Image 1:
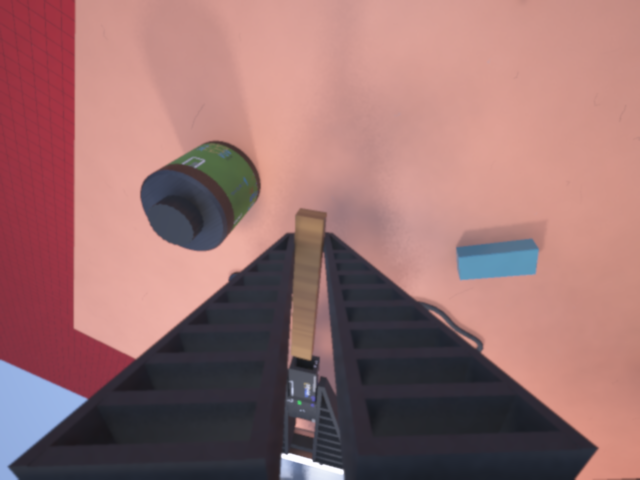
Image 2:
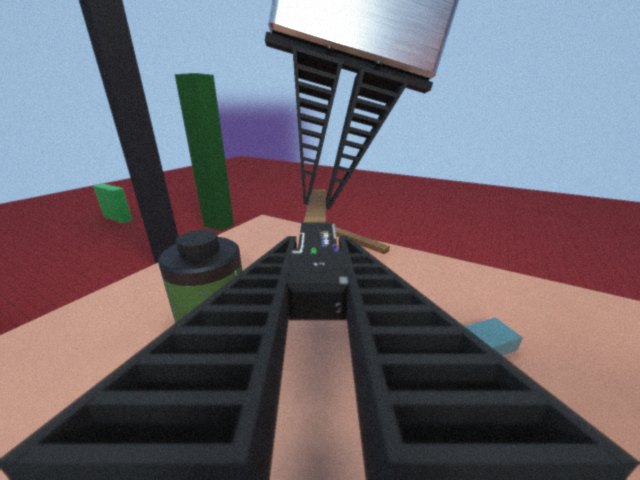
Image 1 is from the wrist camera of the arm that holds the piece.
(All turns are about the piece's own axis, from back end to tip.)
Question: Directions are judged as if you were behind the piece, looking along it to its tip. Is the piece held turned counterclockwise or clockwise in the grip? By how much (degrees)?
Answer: clockwise, 15°
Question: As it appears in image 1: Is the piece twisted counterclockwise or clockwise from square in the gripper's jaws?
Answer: clockwise
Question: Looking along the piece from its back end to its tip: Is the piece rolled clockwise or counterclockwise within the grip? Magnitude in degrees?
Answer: clockwise, 15°
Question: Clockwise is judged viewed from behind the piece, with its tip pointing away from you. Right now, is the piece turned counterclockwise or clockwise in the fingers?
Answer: clockwise
